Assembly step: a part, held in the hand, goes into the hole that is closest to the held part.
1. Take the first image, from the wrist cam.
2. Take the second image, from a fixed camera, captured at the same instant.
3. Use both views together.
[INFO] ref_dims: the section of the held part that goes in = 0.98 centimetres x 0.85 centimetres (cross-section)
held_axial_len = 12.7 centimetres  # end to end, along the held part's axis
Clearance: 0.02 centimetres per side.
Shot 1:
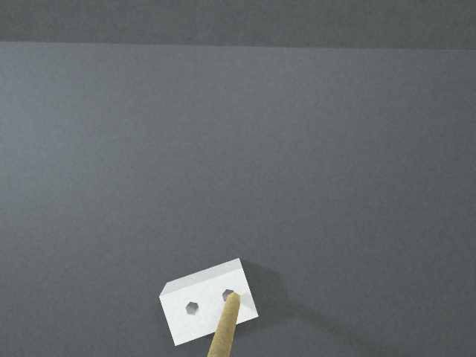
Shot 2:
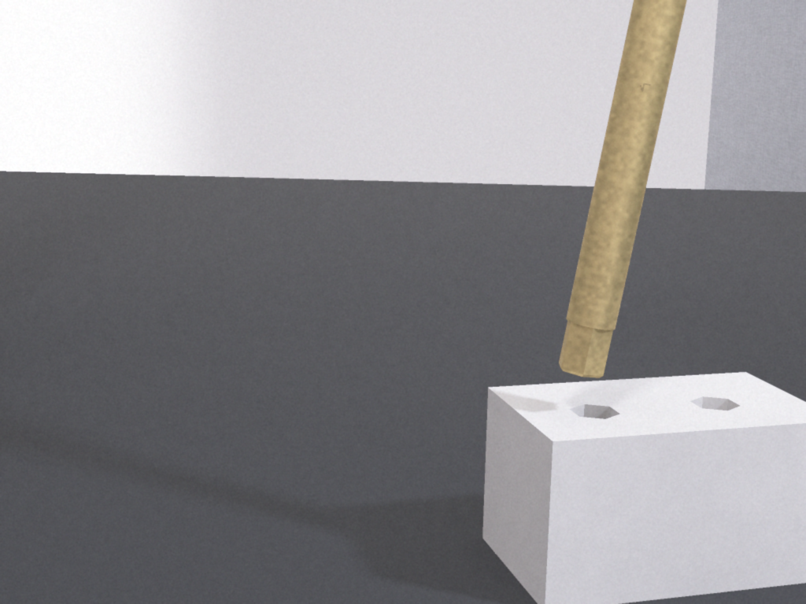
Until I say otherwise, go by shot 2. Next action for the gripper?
Tilt the part's tail end 9° to the left and 4° nearer to the camera, pivoting on its tip. Roll it 18° anticlockwise, as seen from its tail end. Shift the part 3.3 mm to the right and 1.2 mm further from the camera. Then slide it straight in.
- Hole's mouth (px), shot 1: (228, 295)
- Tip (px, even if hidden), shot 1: (234, 298)
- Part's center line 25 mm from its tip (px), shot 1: (229, 314)
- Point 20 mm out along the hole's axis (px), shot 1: (229, 305)
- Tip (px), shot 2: (580, 372)
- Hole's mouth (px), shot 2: (594, 411)
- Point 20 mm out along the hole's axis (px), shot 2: (600, 314)
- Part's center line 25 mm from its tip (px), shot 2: (606, 249)
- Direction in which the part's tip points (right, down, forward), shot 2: [-0.18, 0.97, 0.16]
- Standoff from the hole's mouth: 8.3 mm
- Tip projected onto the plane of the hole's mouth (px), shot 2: (578, 412)
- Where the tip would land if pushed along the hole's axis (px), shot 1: (233, 294)

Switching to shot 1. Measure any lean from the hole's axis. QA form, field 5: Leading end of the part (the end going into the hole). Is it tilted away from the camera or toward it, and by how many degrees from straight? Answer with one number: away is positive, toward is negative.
-2°

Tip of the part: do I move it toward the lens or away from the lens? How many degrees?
Away from the lens, 2°
